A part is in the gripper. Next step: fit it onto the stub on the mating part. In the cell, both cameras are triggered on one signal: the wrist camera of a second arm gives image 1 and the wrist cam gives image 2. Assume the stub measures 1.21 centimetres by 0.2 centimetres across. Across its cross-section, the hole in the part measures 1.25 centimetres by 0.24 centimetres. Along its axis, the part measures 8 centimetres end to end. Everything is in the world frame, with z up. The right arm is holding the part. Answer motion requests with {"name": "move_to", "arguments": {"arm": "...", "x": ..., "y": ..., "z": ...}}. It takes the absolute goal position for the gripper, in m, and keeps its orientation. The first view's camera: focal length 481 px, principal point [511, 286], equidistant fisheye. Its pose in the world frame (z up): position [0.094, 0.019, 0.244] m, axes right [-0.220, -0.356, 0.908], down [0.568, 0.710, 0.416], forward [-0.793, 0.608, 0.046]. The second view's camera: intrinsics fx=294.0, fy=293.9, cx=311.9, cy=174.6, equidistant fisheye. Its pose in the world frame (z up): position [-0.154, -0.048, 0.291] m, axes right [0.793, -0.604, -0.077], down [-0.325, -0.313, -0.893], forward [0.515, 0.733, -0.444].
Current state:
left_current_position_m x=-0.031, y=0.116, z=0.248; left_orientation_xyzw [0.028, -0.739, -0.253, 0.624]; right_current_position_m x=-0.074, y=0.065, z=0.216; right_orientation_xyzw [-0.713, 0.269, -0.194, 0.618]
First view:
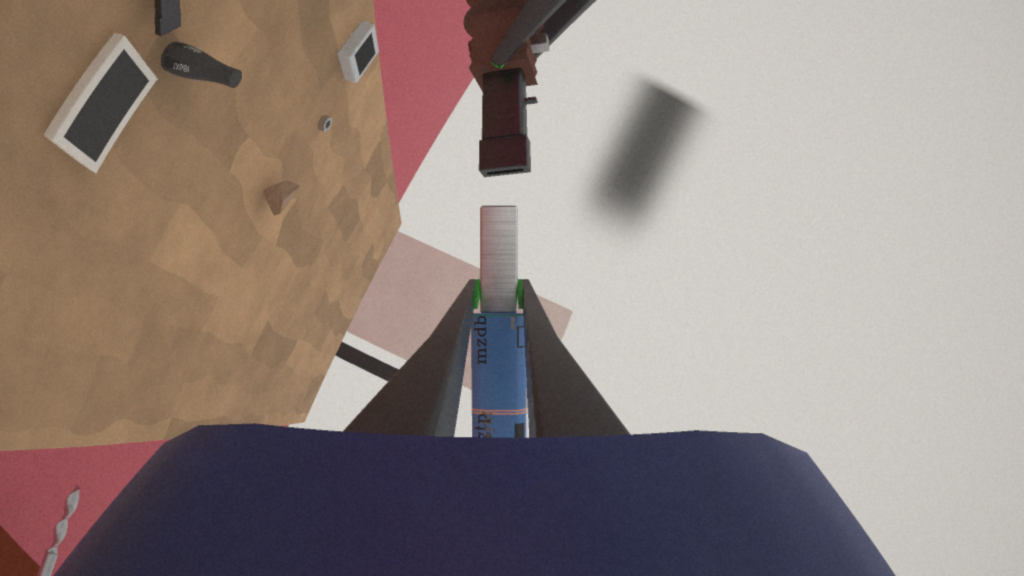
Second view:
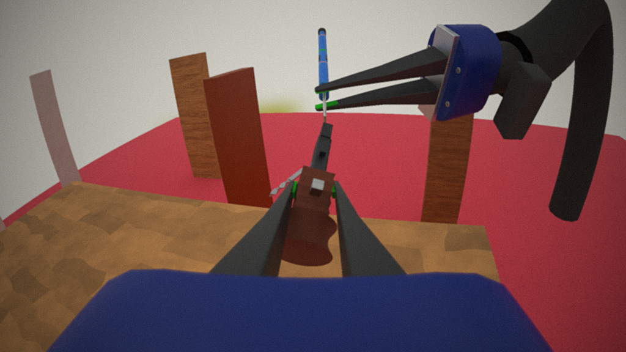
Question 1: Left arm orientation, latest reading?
[0.028, -0.739, -0.253, 0.624]
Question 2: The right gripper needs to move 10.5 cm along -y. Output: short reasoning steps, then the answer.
Now at x=-0.074, y=0.065, z=0.216
Move by x=0.000, y=-0.105, z=0.000
x: -0.074 + 0.000 = -0.074
y: 0.065 - 0.105 = -0.040
z: 0.216 + 0.000 = 0.216
Answer: {"name": "move_to", "arguments": {"arm": "right", "x": -0.074, "y": -0.040, "z": 0.216}}
